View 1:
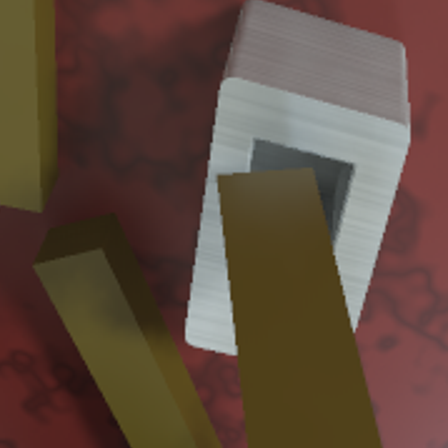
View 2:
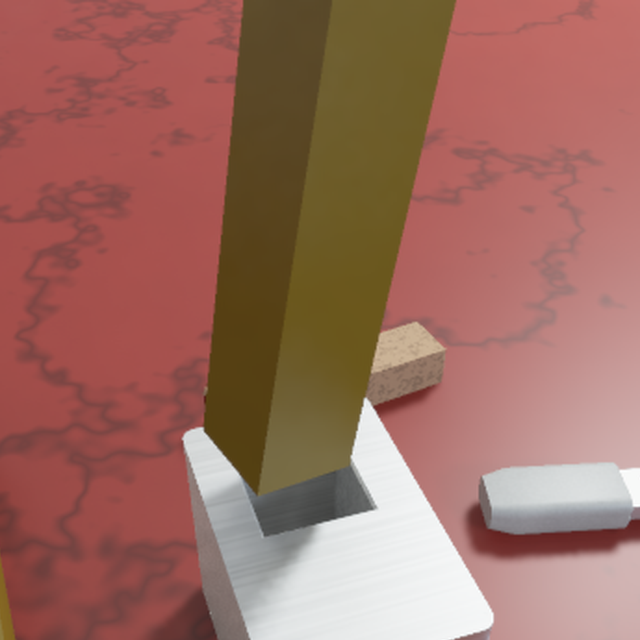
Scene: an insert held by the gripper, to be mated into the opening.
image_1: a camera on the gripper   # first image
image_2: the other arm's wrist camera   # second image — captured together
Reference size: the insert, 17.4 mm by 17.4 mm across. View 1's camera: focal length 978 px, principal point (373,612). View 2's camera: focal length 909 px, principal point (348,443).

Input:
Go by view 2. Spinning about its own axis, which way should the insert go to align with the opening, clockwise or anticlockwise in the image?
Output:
It should go clockwise.
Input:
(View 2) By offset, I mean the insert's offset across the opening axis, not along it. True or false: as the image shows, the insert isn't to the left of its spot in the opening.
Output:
False
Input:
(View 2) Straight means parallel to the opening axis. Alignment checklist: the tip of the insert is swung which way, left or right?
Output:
left
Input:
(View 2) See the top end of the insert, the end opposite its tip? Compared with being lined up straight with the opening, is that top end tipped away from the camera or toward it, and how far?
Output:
Away from the camera, 3 degrees.
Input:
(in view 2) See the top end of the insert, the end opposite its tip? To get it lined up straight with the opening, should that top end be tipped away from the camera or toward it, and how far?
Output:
Toward the camera, 3 degrees.
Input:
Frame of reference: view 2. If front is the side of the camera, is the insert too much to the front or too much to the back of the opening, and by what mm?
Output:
Too much to the front, 1.1 mm.
